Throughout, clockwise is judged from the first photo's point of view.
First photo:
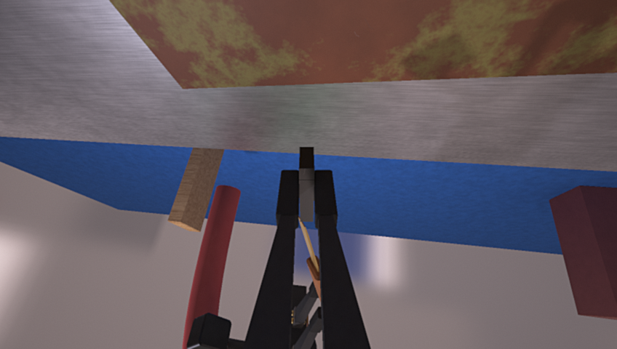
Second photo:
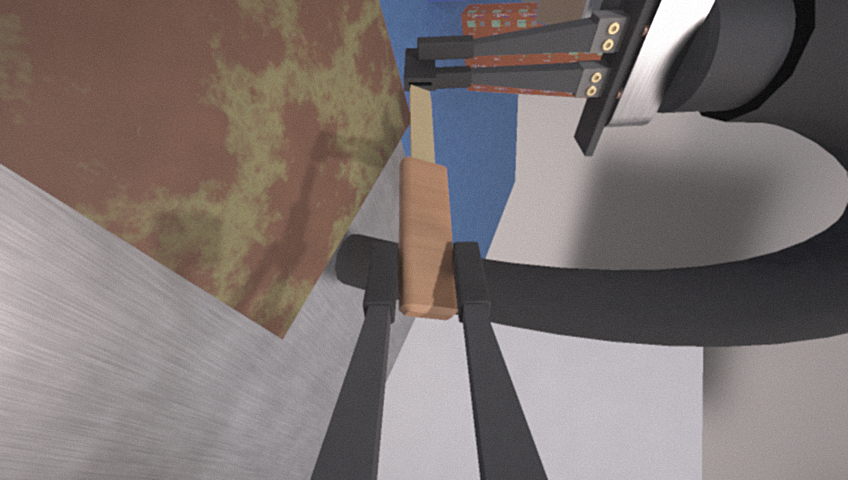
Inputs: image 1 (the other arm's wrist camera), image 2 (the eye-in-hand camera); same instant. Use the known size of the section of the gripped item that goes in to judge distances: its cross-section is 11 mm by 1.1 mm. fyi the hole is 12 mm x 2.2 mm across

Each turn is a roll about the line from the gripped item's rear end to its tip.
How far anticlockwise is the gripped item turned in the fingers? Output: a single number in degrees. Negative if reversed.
24
